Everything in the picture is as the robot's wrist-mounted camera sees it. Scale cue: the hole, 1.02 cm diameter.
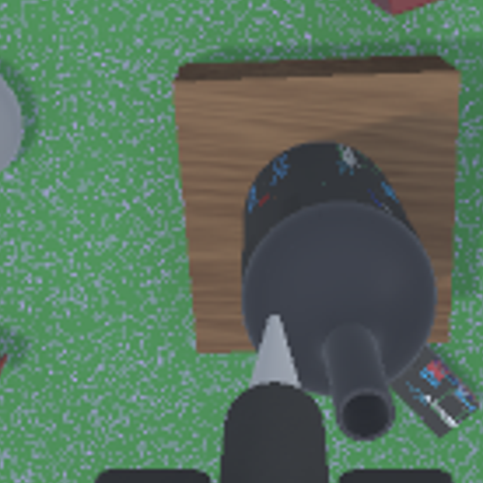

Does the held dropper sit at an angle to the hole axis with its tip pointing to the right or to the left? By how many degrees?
Right, 1 degree

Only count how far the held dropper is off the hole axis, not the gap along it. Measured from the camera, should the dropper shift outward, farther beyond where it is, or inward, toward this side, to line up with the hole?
Outward

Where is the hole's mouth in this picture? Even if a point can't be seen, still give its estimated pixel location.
(365, 415)

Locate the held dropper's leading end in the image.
(274, 320)

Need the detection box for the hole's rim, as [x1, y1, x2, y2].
[342, 393, 389, 436]

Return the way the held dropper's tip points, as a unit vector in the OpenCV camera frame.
[-0.03, -0.52, 0.85]

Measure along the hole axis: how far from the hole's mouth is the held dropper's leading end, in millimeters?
32.0 mm

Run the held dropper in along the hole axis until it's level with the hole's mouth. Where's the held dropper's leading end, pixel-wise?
(270, 263)
